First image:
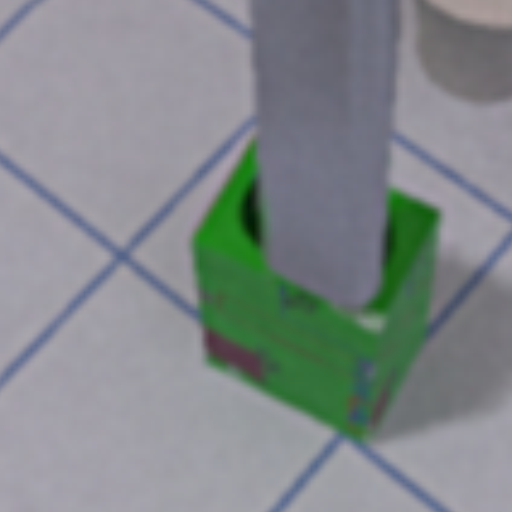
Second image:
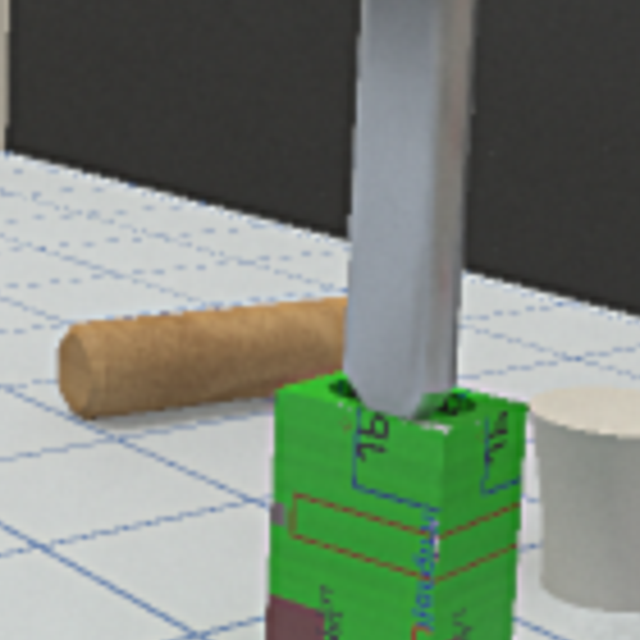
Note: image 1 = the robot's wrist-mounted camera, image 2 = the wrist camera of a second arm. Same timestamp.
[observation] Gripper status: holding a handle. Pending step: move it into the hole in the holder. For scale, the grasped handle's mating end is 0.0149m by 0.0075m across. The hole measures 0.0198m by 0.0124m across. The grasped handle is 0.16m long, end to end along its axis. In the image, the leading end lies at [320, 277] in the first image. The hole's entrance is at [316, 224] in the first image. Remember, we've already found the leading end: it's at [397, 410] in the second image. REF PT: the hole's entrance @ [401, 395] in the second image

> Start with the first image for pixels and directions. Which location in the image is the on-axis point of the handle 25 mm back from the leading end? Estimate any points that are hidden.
[321, 180]

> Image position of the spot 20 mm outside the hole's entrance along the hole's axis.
[316, 145]

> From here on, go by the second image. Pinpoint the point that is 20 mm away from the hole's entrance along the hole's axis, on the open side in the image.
[410, 236]

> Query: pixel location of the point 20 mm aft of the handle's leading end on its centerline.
[406, 245]

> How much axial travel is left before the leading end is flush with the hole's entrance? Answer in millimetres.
0.1 mm

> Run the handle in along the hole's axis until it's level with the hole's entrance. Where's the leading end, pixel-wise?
[397, 411]

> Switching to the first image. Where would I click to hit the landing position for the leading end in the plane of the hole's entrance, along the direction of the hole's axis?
[320, 278]

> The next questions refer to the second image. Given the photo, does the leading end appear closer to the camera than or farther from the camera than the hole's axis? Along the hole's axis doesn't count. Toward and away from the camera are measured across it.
Closer

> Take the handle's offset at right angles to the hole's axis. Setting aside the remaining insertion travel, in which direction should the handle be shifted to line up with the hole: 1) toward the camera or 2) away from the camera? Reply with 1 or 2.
2

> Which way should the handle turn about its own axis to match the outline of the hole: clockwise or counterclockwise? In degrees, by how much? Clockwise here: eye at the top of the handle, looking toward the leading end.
1 deg counterclockwise

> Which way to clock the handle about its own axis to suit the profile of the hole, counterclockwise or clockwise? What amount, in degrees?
1 deg counterclockwise

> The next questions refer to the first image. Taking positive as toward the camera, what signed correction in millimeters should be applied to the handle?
-7.2 mm

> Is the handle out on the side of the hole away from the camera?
No
